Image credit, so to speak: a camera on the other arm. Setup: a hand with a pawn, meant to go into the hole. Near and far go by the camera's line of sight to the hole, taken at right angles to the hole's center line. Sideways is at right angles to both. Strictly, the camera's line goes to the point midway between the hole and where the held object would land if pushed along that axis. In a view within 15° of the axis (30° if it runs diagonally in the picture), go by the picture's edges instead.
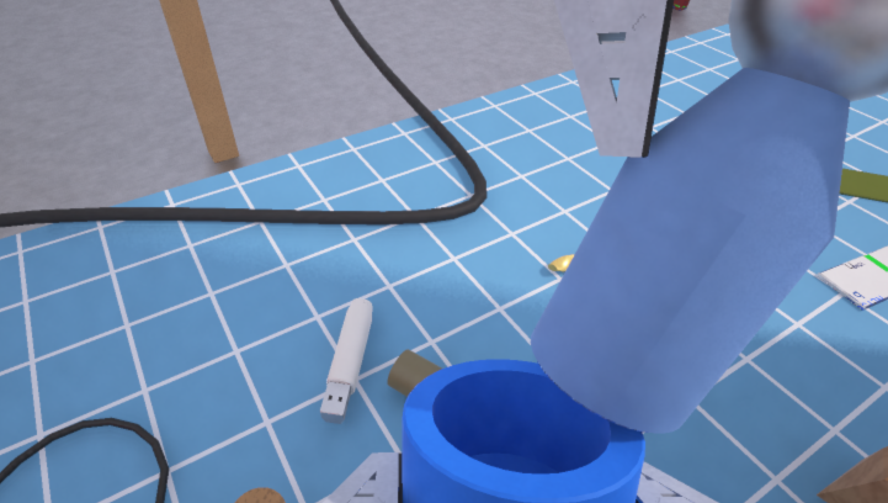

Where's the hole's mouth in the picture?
(518, 413)
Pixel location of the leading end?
(603, 373)
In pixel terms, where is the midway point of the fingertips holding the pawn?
(779, 159)
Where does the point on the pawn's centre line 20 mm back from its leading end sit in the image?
(680, 257)
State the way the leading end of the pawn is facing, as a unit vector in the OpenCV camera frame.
[-0.30, 0.83, 0.47]
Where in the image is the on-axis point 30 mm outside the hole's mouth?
(538, 204)
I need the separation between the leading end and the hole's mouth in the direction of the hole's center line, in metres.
0.004
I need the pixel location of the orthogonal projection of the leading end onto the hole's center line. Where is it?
(520, 388)
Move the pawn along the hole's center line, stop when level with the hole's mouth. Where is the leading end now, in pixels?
(599, 398)
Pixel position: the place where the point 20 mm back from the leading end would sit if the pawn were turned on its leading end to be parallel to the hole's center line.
(624, 242)
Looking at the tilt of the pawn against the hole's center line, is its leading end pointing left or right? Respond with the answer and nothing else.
Left
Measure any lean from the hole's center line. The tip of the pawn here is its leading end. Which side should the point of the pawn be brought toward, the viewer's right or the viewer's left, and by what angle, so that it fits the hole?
The viewer's right, 19.7°
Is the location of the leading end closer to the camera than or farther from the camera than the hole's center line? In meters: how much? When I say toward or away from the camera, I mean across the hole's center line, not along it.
0.008 m farther
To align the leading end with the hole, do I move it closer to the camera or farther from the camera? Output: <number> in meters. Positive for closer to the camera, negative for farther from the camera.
+0.008
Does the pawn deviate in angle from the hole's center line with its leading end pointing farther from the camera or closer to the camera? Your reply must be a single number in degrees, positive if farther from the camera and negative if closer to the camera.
+2.2
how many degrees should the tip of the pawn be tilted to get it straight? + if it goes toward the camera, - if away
+2.2°
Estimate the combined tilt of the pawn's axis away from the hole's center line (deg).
19.8
